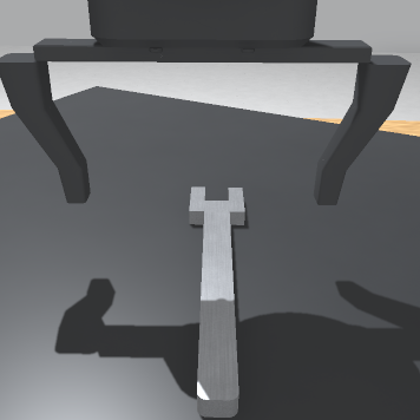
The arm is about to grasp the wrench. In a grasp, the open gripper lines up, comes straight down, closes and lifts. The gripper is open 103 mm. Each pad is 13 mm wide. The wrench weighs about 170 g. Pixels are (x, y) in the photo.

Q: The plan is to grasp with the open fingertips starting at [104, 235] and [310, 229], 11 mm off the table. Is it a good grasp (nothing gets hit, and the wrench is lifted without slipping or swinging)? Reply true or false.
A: false
